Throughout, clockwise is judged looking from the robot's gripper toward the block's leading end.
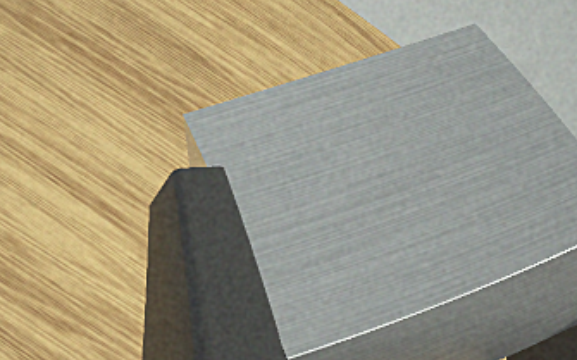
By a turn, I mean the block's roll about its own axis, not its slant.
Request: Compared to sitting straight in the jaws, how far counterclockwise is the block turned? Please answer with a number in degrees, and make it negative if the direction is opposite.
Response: 20
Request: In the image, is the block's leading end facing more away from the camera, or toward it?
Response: Away
